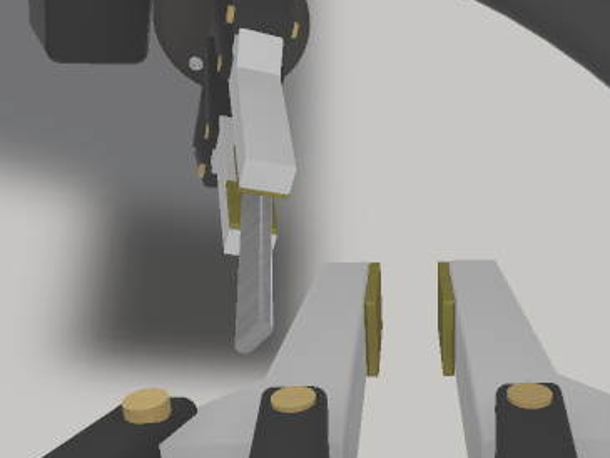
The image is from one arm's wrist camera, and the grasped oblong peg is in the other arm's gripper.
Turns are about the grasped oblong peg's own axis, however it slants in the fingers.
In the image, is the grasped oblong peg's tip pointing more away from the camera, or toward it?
Toward
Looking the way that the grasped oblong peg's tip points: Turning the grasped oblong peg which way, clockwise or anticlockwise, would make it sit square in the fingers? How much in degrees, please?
Clockwise, 27°
